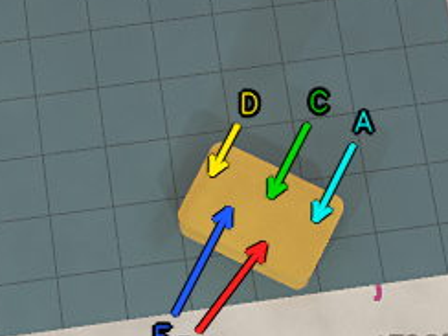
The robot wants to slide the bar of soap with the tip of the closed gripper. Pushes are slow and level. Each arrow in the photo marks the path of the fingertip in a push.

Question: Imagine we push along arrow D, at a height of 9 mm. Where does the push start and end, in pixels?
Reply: From (236, 126) to (212, 173)

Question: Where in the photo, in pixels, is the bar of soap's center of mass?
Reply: (259, 216)

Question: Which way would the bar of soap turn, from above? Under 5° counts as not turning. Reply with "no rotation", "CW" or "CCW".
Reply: CCW
